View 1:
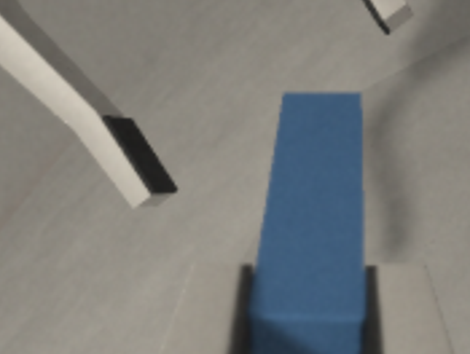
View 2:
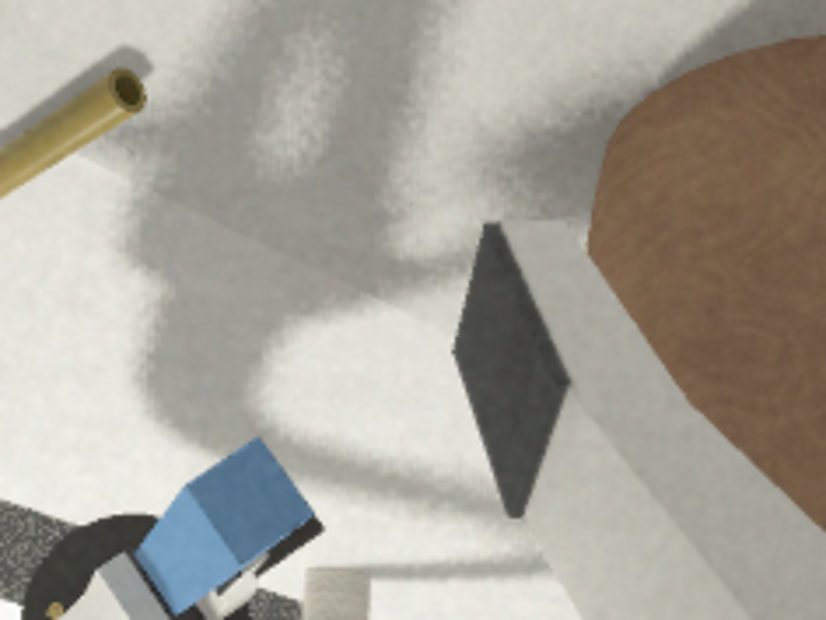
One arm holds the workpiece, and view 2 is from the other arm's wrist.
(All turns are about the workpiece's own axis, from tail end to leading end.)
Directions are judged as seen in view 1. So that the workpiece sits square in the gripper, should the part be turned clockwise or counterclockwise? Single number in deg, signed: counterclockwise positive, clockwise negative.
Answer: 0.0
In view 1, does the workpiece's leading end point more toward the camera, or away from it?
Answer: Away
